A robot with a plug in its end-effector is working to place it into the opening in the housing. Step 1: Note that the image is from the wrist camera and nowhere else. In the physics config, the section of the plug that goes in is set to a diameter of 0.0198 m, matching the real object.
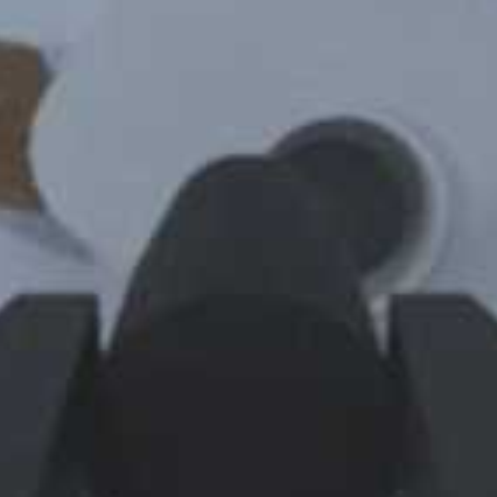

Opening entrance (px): [342, 211]
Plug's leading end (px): [246, 230]
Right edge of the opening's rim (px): [437, 211]
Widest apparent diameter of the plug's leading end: 159 px
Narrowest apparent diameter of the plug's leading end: 151 px
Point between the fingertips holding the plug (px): [243, 359]
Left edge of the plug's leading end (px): [166, 231]
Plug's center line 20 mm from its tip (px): [245, 305]
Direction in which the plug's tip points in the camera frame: [0.00, -0.20, 0.98]
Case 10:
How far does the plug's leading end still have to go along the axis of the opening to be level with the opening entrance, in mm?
Can't tell exactly when looking along the axis: about 1 to 16 mm. A side view would settle it.
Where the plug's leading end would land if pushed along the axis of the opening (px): [251, 228]
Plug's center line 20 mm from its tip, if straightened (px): [236, 234]
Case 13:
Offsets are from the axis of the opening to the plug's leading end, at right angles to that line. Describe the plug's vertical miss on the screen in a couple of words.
Too far down
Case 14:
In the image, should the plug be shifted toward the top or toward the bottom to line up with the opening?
Toward the top
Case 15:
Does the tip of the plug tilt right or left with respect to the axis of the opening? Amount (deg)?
Left, 2 degrees
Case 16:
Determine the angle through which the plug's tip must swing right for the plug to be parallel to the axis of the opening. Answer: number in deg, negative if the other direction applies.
2
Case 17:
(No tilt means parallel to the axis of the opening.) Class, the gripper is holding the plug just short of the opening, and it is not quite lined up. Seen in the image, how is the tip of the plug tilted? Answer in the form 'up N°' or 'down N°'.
up 17°
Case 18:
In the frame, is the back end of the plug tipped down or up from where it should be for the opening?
down
